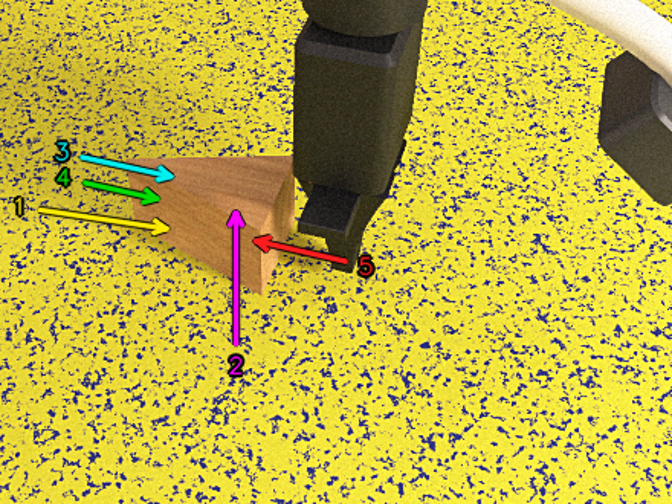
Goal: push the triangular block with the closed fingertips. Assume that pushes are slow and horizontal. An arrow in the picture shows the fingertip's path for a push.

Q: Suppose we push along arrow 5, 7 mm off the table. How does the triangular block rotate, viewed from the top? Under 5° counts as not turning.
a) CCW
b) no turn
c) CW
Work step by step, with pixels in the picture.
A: The push goes from [345, 261] to [256, 241].
In the picture, it goes mostly left.
The center of mass is at [228, 214]. Projected to the push's height, it's at [229, 235].
The push's line passes through the center of mass.
Pushing left, through the center of mass, slides it with almost no turn.
Answer: b
